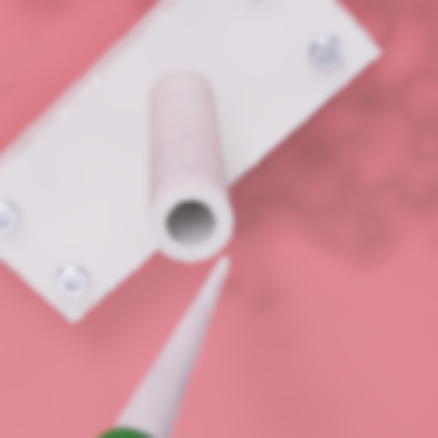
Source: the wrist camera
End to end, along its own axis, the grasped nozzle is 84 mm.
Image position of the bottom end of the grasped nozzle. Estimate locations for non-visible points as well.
(225, 261)
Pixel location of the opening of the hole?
(190, 222)
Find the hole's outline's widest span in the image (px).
52 px
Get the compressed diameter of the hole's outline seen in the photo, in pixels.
47 px
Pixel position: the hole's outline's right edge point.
(216, 220)
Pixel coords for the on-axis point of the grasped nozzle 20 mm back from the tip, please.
(190, 333)
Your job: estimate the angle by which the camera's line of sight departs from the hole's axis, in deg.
22.5°
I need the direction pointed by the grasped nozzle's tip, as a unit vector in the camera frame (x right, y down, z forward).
[0.27, -0.41, 0.87]
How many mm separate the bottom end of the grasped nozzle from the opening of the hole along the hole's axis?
1.7 mm
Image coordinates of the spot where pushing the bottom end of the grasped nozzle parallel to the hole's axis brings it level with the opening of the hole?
(224, 255)
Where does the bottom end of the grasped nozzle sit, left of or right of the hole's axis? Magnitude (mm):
Right, 3.6 mm
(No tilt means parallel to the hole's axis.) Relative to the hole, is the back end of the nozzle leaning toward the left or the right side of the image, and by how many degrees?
Toward the left side, 13.3 degrees
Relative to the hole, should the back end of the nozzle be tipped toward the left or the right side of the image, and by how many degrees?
Toward the right side, 13.3 degrees
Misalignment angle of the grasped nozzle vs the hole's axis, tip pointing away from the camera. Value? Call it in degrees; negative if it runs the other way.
2.2
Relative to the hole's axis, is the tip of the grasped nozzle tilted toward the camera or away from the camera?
Away
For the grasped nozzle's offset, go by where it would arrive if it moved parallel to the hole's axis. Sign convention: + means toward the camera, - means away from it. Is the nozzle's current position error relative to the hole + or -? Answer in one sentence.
The error is -.
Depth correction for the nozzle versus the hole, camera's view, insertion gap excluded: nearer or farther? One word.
nearer
